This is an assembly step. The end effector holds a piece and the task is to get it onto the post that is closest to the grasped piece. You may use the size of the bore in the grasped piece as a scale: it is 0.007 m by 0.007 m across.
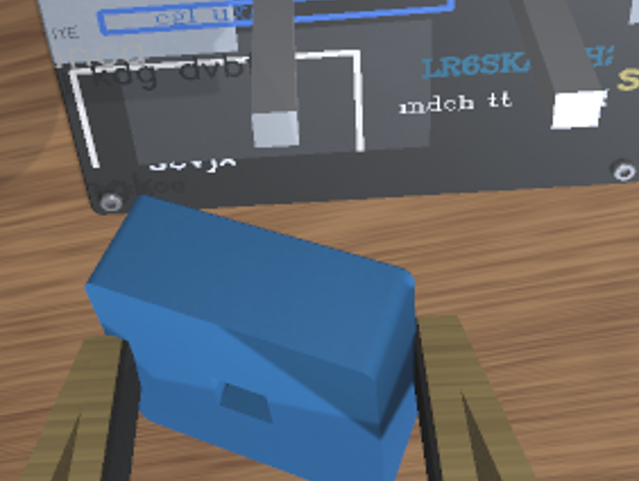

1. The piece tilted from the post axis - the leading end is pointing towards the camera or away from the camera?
towards
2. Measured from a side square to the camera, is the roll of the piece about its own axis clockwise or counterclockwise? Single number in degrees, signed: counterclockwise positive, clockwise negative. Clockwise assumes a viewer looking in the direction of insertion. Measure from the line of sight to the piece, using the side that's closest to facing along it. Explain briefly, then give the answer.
Across its leading end, its midline runs from x=163, y=270 to x=417, y=349
Square to the camera, that would run from x=160, y=248 to x=411, y=369
So it's rolled about 18° counterclockwise
Answer: 18
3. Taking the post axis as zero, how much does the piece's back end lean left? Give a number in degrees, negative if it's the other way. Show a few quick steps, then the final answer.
Leading end at x=284, y=307
10 mm back along its center line: x=251, y=379
If it were straight, that would be at x=285, y=376
The difference has a component of 34.2 px left
At about 8.65 px/mm, that's 34.2 / 8.65 = 4.0 mm
Its back end leans asin(4.0 / 10) = 24° that way, so its leading end points right
Answer: 24
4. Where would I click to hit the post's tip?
x=275, y=129
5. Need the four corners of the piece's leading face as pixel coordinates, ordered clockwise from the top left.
x=135, y=190, x=414, y=269, x=419, y=414, x=186, y=336
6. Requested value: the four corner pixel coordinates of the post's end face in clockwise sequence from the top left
x=251, y=114, x=296, y=111, x=299, y=145, x=255, y=147
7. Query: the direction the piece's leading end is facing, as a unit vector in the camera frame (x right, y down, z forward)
[0.39, -0.70, 0.59]
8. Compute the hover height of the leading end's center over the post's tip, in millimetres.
33.0 mm
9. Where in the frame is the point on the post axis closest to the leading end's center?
x=278, y=306
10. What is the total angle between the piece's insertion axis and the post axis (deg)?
26 degrees
